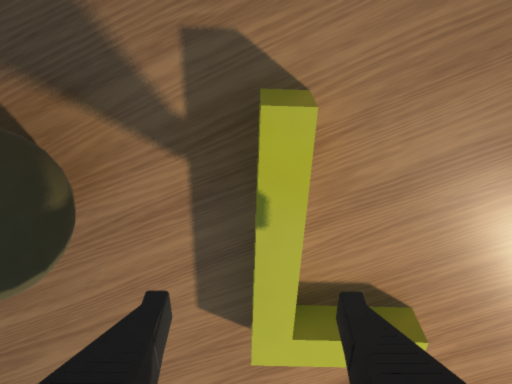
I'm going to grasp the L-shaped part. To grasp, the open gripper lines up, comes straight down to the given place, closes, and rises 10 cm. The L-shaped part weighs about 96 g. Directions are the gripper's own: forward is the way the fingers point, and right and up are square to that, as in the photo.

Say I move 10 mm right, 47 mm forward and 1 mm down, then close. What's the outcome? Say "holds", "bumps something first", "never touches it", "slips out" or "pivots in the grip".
holds

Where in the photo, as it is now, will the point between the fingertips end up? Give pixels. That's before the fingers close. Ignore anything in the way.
(275, 235)
